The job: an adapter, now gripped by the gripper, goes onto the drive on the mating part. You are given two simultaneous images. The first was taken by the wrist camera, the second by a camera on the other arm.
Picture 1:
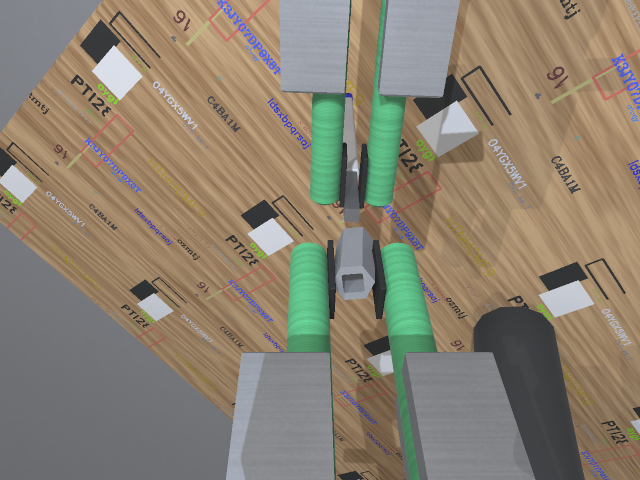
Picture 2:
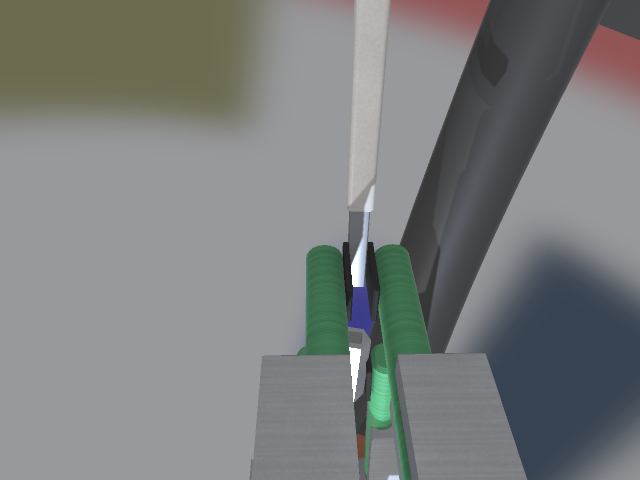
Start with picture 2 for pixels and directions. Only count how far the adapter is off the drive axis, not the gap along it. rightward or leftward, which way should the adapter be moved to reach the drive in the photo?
leftward
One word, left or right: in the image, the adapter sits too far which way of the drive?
right
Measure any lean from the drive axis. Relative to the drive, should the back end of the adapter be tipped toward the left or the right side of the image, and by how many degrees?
Toward the right side, 3 degrees
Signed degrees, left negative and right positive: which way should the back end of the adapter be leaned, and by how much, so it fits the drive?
+3°
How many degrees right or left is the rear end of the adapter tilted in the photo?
3° left.
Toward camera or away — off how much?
4.6 mm toward the camera.
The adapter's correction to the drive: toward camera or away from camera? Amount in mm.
Away from camera, 4.6 mm.
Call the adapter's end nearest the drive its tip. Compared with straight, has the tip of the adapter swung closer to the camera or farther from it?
farther
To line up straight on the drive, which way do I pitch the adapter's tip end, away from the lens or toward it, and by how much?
Toward the lens, 9°
